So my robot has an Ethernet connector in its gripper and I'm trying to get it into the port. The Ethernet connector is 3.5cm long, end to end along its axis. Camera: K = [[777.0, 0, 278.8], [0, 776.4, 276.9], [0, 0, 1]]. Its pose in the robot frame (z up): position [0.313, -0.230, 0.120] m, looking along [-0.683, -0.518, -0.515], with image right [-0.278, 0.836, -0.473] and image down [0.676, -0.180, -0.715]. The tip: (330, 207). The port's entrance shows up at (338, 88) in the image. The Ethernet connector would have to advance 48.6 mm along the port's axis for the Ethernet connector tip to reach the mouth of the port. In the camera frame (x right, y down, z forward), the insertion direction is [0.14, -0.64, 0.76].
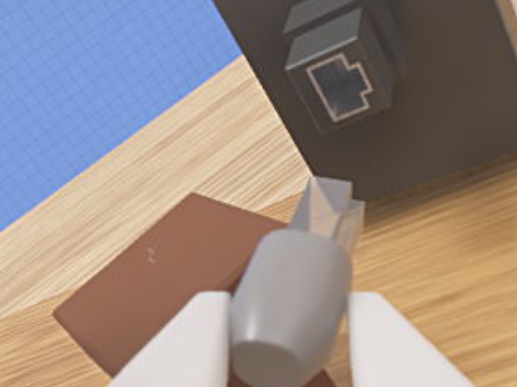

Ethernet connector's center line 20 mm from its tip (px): (297, 291)
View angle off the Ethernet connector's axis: 40 degrees
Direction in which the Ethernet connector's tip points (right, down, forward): [0.29, -0.66, 0.69]
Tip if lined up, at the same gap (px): (312, 223)
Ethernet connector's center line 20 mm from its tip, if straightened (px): (317, 288)
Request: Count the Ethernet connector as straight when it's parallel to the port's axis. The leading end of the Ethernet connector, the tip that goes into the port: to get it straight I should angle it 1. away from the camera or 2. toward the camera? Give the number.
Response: 1
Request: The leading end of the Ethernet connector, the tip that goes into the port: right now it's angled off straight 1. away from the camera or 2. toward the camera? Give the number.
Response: 2
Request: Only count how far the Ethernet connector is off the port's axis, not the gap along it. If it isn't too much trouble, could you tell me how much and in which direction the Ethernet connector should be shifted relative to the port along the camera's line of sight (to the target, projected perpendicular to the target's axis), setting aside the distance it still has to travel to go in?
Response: 4 mm away from the camera
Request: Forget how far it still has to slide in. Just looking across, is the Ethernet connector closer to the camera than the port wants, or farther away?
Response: closer
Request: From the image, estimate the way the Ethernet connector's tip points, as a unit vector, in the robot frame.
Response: [-1.00, 0.00, -0.02]
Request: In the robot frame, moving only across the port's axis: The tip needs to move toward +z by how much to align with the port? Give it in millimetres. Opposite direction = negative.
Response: -2
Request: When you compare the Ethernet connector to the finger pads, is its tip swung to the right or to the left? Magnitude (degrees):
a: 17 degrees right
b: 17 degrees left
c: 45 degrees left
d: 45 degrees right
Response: a
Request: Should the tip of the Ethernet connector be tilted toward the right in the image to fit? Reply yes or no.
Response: no
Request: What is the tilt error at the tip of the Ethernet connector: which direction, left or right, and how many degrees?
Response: Right, 8°
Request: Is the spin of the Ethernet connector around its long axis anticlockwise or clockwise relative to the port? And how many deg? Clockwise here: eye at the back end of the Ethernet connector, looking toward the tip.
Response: 28 degrees clockwise
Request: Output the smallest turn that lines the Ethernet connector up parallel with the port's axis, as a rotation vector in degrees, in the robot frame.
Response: [0, 1, 9]
